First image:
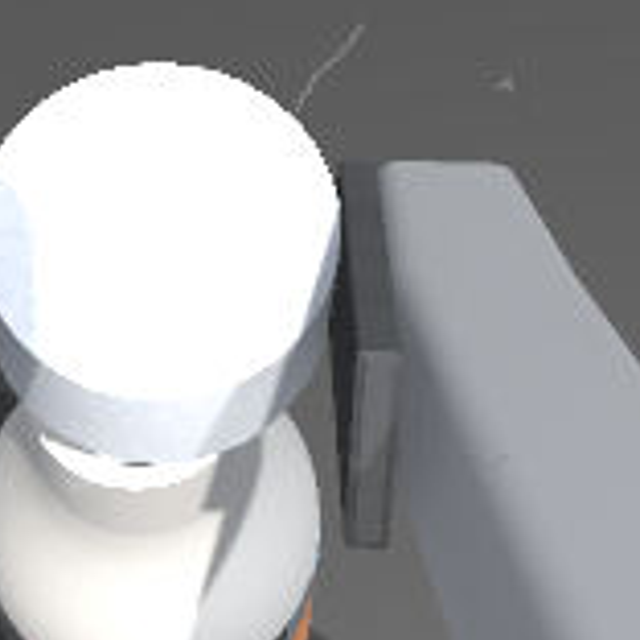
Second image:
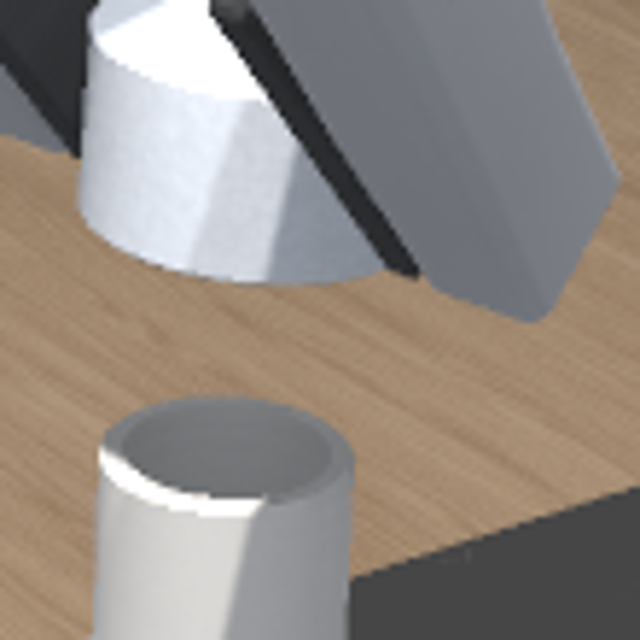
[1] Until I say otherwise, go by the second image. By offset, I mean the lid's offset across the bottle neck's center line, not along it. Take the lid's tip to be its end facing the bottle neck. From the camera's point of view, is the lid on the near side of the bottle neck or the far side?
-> The near side.
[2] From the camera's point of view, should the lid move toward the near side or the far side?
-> Toward the far side.
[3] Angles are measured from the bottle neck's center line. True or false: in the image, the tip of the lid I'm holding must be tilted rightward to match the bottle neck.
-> True
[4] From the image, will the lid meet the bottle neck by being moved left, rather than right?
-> Yes
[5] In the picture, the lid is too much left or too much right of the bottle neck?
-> Too much right
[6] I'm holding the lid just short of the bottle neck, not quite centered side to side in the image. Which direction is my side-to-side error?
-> Rightward.
